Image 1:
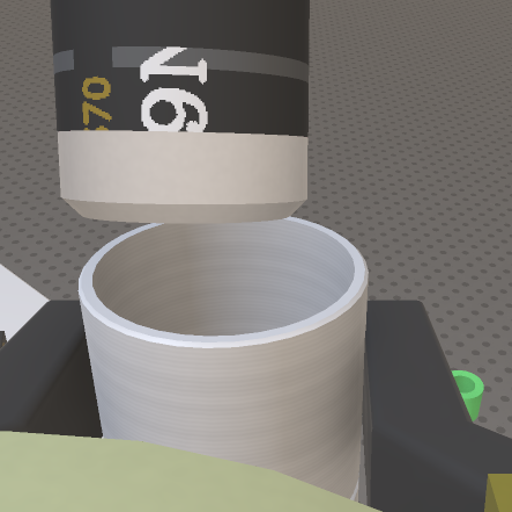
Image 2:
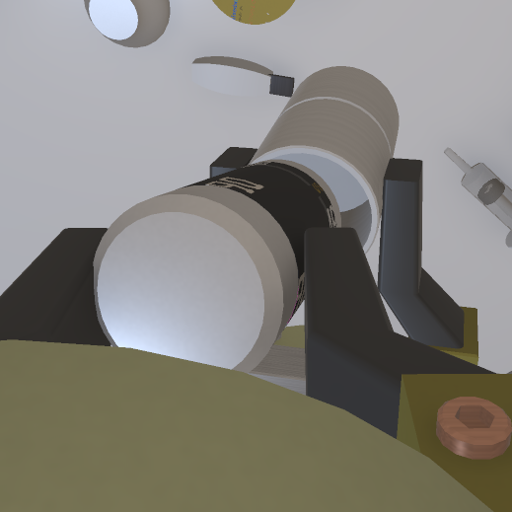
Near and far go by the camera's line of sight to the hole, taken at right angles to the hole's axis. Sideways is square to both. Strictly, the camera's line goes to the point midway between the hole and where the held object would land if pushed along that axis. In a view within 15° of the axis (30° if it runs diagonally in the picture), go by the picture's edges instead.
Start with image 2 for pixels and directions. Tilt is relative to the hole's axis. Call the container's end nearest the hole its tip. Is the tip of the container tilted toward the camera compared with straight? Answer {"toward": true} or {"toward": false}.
{"toward": false}
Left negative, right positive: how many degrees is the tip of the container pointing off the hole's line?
7°
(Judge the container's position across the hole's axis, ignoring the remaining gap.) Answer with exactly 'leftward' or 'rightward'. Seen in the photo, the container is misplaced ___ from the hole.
leftward
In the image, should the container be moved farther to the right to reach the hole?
Yes
